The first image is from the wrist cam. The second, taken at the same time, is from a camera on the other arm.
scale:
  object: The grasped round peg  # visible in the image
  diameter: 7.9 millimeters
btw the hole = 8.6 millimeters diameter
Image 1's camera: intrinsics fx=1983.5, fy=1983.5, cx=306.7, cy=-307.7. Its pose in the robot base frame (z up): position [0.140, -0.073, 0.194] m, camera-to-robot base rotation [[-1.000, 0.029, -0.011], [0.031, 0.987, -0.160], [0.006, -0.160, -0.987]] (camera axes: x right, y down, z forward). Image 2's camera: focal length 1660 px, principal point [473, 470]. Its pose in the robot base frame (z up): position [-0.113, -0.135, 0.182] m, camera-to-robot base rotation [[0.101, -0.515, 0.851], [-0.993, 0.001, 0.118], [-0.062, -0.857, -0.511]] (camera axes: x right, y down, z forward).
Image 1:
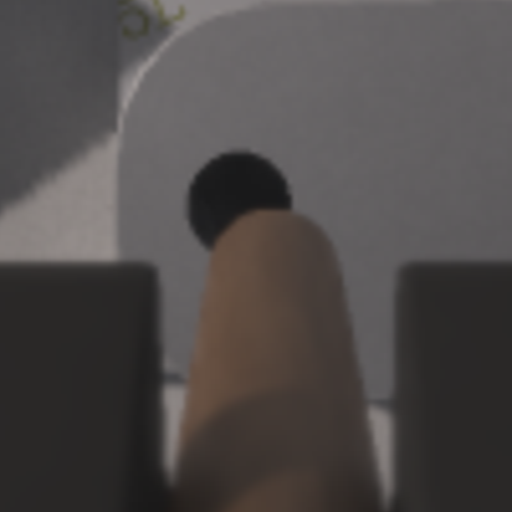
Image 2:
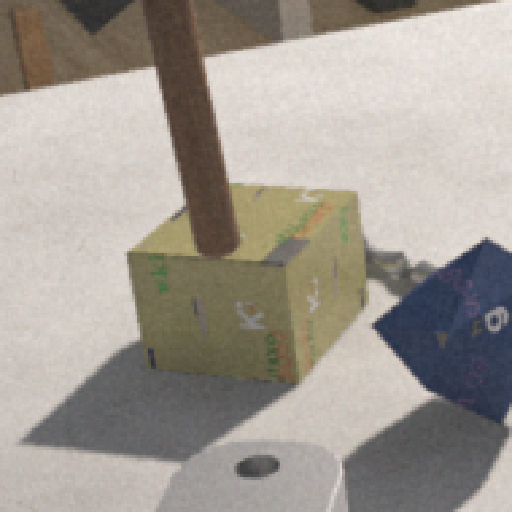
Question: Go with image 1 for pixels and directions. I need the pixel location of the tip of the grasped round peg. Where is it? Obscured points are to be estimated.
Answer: [274, 274]

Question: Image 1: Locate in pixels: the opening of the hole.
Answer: [238, 205]

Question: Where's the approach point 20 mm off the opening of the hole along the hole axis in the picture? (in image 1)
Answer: [231, 231]

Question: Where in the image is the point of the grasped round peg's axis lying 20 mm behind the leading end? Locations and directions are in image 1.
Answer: [274, 349]

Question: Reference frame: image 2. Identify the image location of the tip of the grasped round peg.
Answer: [219, 251]

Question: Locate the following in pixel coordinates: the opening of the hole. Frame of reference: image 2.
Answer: [257, 466]

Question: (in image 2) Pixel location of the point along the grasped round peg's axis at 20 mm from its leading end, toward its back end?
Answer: [195, 139]

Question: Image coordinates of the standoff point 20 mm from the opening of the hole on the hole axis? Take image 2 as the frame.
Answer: [242, 371]

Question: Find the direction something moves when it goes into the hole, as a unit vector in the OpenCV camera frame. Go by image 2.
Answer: [0.06, 0.86, 0.51]

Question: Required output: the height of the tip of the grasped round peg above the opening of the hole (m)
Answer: 0.045

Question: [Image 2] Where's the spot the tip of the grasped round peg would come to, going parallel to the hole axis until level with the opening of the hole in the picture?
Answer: [253, 476]

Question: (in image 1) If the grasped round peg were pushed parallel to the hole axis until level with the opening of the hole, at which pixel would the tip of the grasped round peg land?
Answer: [279, 203]

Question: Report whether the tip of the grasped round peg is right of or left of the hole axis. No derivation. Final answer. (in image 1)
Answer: right

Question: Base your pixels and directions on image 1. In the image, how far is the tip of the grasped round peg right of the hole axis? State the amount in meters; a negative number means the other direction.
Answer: 0.003

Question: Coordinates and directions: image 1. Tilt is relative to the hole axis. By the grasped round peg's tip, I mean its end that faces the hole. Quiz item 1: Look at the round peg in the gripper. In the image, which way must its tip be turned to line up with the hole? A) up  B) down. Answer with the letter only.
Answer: B

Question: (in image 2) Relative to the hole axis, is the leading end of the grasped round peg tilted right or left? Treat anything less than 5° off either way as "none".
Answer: none

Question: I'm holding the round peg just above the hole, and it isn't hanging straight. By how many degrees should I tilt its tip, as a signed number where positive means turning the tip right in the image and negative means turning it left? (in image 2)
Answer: -3°

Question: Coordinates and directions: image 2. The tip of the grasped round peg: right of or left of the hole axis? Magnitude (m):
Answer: 0.001 m left
